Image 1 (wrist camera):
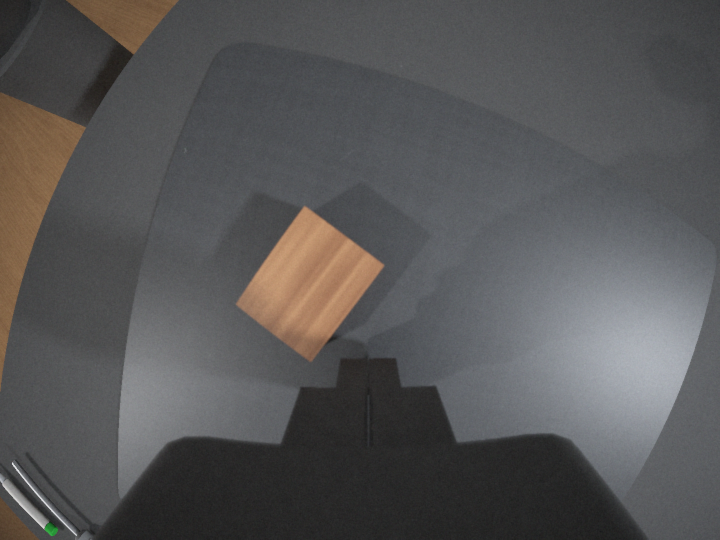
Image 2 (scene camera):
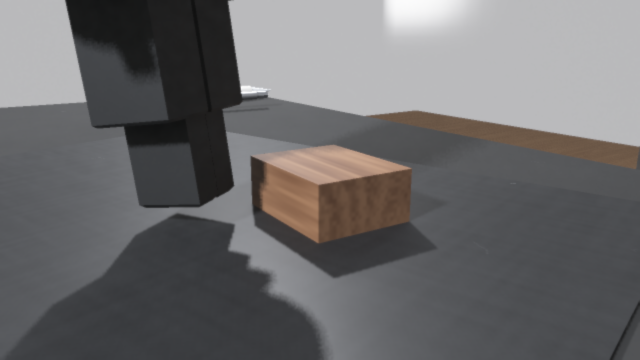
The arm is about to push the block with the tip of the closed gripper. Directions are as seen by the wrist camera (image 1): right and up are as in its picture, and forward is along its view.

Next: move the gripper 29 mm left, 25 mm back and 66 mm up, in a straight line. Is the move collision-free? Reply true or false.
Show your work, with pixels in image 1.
Path of the gripper's tip: [368, 381] to [283, 211]
Height above the table: 7 mm to 28 mm
After 12 mm, a finger hits the block at [328, 335].
Answer: false
